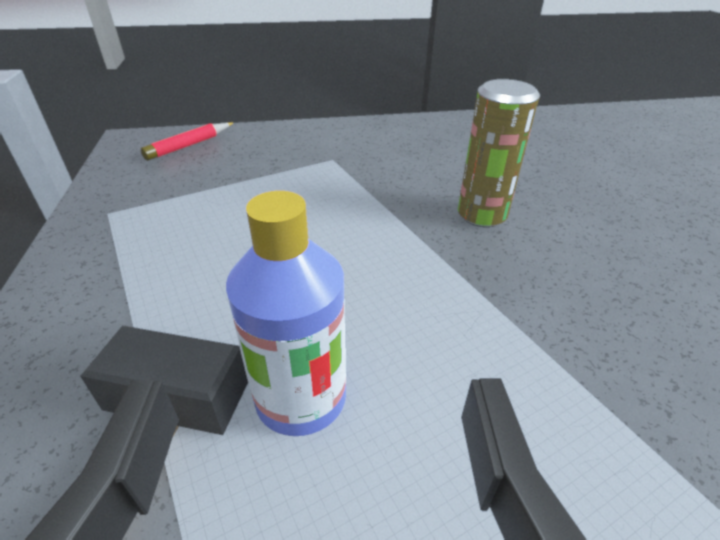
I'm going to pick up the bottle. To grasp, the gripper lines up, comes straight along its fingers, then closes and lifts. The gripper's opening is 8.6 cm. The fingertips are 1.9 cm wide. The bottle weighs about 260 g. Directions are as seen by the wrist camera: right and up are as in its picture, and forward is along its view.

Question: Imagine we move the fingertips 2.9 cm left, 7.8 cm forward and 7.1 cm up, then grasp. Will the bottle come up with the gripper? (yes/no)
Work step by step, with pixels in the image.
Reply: Open fingertips: [179, 199] and [364, 199]
Their height above the table: 15.6 cm
Way in: clear.
The fingers overlap it by 1.3 cm from their tips.
Width at the pads: 2.7 cm
Once gripped, the pads press on it about 5° from head-on.
Weight: about 260 g
Center of mass: [292, 333]
The pads can hold that.
Answer: yes
